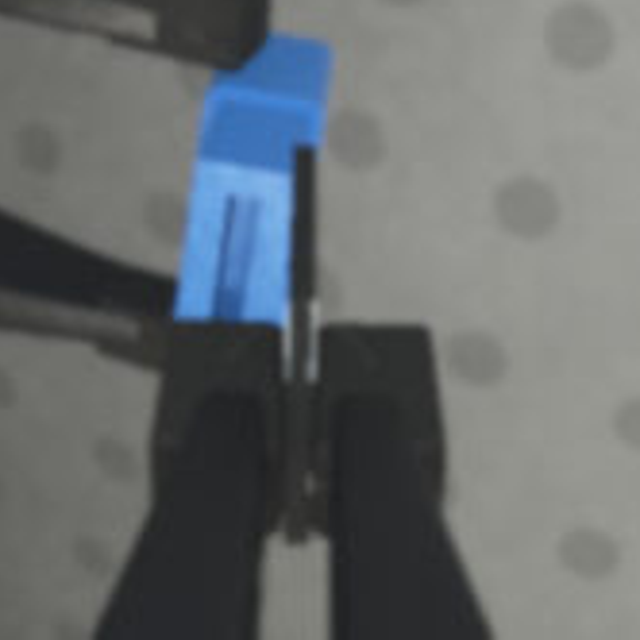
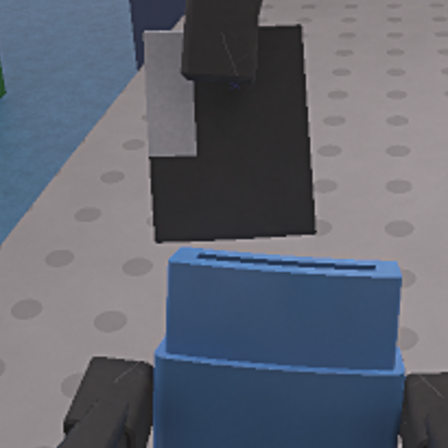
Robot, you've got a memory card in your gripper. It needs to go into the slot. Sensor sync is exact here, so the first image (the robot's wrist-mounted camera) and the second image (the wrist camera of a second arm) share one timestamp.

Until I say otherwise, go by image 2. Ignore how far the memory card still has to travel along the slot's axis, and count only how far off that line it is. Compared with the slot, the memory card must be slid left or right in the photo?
Right

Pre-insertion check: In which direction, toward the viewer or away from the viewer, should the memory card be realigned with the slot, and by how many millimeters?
Toward the viewer, 7.0 mm

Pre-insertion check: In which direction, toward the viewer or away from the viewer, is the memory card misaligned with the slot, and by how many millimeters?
Away from the viewer, 7.0 mm

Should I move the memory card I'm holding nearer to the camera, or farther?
I should move it nearer.

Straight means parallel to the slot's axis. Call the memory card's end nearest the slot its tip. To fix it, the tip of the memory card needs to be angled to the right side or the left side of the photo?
It needs to be angled to the left side.

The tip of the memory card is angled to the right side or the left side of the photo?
It is angled to the right side.

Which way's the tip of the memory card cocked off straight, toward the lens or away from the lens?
Toward

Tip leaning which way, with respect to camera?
Toward the camera.
